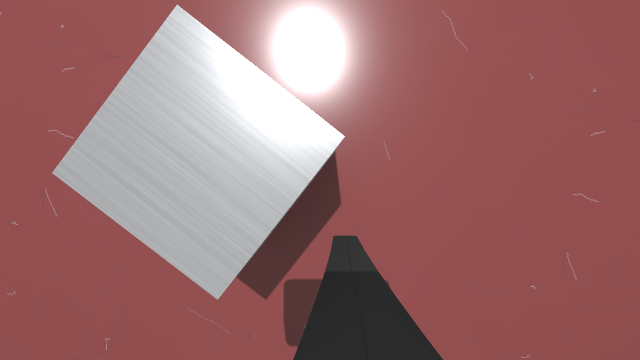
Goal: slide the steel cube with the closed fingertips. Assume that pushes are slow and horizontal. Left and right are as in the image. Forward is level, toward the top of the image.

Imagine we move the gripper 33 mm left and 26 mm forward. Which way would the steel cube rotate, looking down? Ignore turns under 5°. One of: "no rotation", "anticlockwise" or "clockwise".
no rotation

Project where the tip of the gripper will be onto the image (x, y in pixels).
(280, 188)

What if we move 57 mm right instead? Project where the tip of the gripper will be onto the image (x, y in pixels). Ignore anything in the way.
(456, 239)
